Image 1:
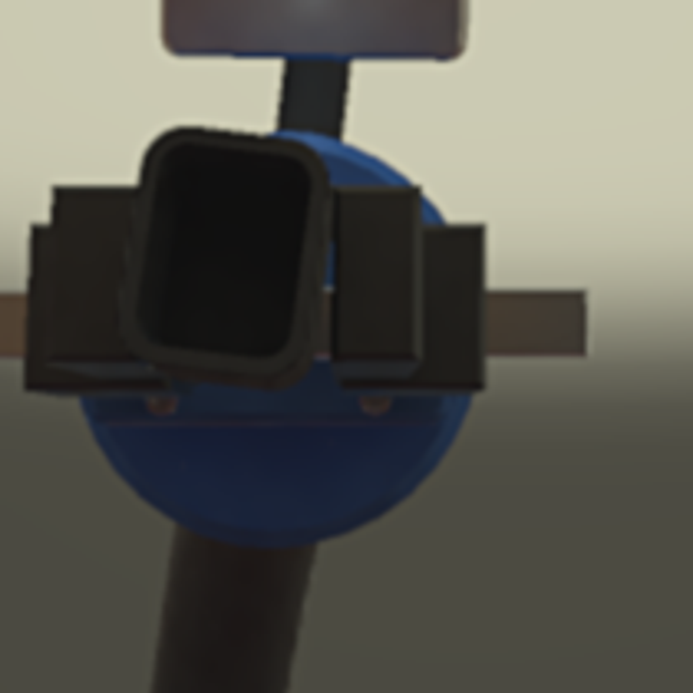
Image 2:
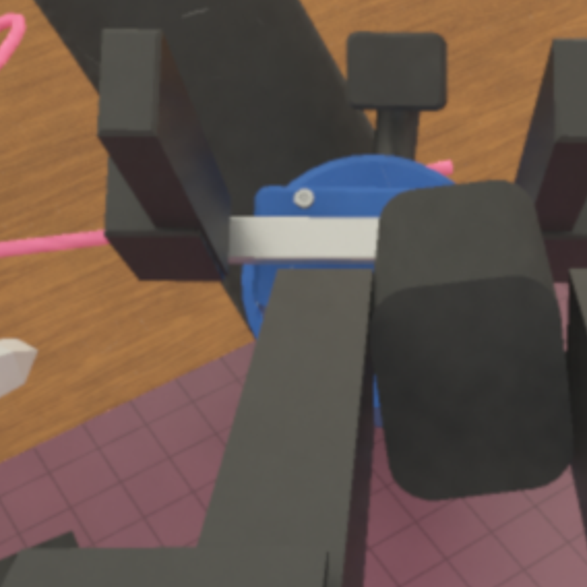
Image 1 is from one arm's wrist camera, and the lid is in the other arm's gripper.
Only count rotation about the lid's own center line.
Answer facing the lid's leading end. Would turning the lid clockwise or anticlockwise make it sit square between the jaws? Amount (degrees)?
anticlockwise, 7 degrees
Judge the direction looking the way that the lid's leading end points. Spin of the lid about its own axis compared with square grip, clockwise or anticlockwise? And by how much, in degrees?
anticlockwise, 7 degrees
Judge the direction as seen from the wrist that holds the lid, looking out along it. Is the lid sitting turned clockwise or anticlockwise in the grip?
anticlockwise
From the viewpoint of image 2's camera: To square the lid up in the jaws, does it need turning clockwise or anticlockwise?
clockwise
